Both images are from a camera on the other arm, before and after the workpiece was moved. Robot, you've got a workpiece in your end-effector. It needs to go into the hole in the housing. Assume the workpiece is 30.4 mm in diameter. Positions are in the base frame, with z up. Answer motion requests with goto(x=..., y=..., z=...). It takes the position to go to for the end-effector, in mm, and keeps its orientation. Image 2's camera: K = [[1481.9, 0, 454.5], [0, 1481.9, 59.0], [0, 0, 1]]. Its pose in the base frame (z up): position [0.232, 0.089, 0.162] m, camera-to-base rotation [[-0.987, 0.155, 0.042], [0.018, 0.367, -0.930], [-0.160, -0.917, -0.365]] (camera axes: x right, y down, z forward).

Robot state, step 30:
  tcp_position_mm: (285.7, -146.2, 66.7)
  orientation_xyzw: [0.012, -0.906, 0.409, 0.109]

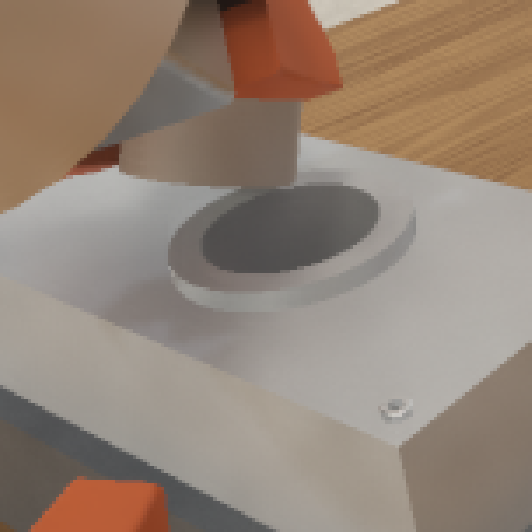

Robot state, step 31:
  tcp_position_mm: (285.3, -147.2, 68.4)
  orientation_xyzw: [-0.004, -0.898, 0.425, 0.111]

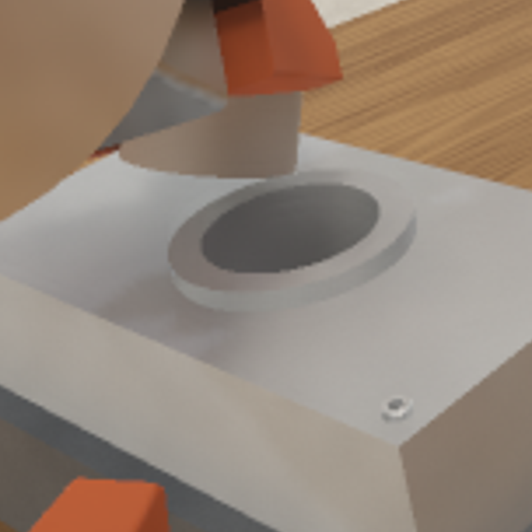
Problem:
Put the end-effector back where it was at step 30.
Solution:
goto(x=285.7, y=-146.2, z=66.7)
